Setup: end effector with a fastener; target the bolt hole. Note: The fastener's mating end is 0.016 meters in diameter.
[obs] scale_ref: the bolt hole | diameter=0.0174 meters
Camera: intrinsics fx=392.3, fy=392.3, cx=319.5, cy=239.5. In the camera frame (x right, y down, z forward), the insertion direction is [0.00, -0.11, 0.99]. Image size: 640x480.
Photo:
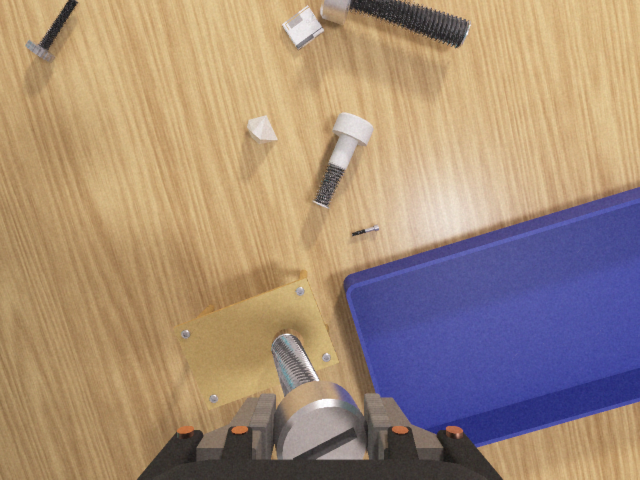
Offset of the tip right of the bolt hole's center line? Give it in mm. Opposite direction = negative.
-0.6
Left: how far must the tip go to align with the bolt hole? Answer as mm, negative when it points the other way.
-0.6
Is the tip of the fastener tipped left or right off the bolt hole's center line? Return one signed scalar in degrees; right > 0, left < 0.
-13
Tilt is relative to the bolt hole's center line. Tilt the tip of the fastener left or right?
Right
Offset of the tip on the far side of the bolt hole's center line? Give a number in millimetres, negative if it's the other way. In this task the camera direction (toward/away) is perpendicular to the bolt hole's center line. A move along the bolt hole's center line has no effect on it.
-1.6
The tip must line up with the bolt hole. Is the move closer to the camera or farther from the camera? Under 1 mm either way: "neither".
farther
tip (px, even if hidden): [286, 347]
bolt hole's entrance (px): [288, 344]
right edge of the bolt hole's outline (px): [303, 347]
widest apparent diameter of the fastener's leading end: 28 px
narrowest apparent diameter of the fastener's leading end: 26 px
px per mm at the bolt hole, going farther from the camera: 1.8
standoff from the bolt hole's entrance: 9.4 mm
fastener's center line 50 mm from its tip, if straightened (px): [275, 396]
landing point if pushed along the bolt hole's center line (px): [287, 340]
